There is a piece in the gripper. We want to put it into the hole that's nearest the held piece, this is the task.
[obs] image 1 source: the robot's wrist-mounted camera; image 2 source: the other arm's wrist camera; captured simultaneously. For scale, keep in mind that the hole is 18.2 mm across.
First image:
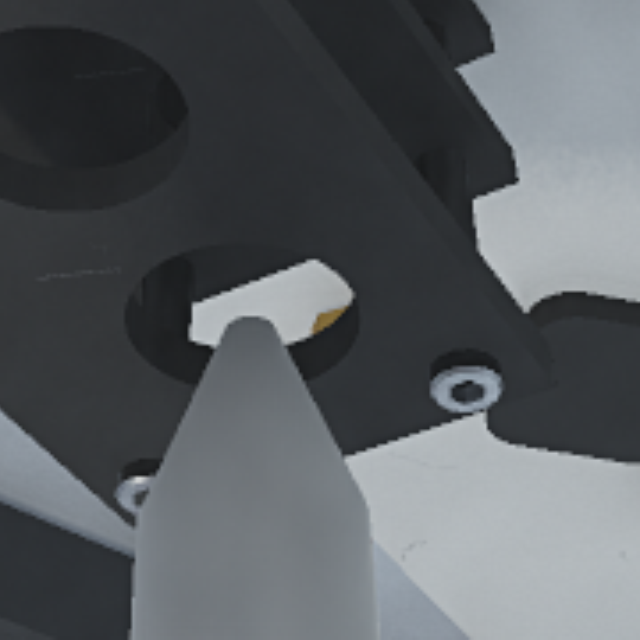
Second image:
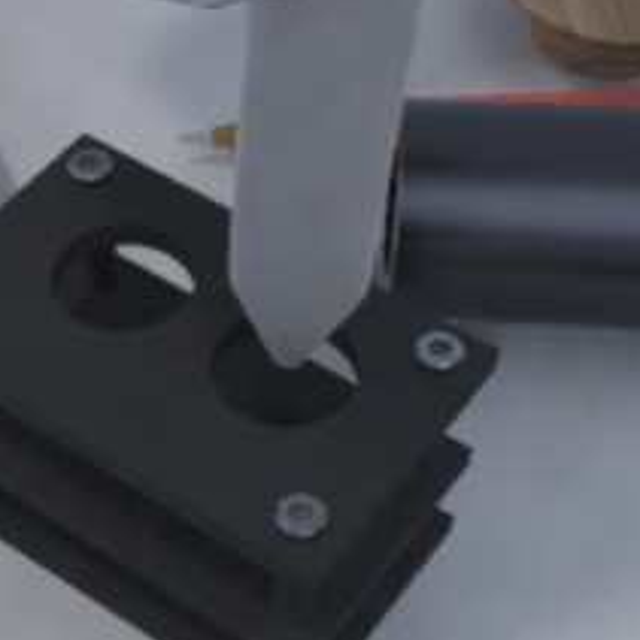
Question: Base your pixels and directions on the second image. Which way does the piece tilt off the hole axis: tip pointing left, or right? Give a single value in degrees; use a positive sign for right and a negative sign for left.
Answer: -2
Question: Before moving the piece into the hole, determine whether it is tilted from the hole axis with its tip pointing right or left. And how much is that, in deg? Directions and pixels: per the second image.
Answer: 2° left
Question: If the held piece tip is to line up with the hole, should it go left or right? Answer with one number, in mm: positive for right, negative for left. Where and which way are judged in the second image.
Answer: 0
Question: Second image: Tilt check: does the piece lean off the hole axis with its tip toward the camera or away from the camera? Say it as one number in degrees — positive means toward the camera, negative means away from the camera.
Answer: 0
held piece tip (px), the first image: [250, 332]
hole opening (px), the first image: [242, 321]
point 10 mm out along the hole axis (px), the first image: [238, 448]
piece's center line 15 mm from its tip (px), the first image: [253, 537]
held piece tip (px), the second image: [288, 355]
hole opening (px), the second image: [285, 366]
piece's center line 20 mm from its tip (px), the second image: [304, 233]
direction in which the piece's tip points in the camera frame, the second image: [-0.04, 0.50, 0.87]
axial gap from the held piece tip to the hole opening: 1 mm
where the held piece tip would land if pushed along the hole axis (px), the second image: [288, 362]
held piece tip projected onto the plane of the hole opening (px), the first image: [250, 317]
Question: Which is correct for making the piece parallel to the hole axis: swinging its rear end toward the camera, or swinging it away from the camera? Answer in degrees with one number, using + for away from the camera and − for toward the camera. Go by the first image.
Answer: -1
